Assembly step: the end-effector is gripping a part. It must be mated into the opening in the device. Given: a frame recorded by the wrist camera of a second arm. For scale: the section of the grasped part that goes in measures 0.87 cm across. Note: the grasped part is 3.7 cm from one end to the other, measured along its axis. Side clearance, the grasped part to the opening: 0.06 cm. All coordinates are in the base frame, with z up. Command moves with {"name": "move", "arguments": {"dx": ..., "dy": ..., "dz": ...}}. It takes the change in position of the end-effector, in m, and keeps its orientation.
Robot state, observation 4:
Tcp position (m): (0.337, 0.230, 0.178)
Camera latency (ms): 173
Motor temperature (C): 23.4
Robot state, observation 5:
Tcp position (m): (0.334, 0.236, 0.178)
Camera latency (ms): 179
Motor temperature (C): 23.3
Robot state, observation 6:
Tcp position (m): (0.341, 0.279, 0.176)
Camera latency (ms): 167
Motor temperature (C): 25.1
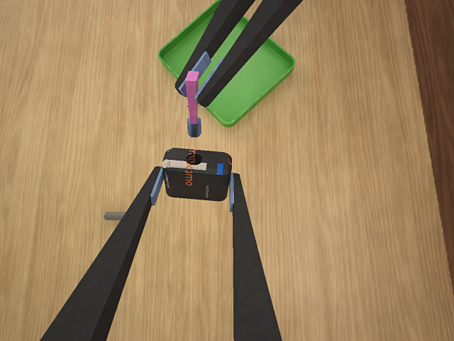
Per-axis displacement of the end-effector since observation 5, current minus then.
(0.007, 0.043, -0.002)
